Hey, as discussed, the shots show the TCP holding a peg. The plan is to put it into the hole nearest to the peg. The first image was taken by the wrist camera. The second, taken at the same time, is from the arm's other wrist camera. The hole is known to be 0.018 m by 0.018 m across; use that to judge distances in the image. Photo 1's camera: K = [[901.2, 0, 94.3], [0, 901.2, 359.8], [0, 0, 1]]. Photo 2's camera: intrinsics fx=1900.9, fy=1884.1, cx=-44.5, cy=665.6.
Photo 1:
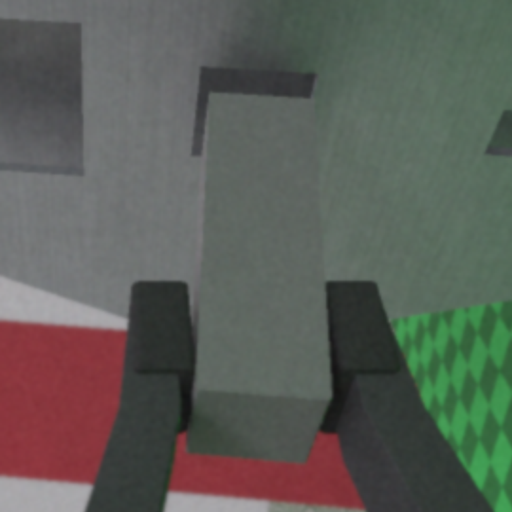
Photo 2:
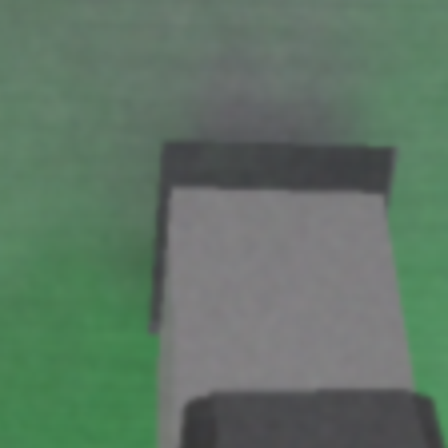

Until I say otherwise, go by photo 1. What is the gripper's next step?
It's lined up and straight, so guide it straight in.
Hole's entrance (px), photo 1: (251, 117)
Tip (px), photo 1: (254, 135)
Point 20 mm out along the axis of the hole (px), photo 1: (250, 205)
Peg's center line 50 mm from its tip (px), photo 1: (254, 397)
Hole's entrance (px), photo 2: (268, 245)
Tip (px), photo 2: (266, 277)
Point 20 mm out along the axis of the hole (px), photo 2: (279, 392)
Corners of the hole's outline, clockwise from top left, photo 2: (161, 140), (399, 146), (366, 342), (148, 335)
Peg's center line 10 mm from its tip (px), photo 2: (271, 350)
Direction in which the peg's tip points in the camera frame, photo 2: [0.08, -0.70, 0.71]
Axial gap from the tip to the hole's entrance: 4 mm
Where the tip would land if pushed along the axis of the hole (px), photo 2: (264, 250)
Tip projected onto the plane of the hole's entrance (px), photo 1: (254, 118)
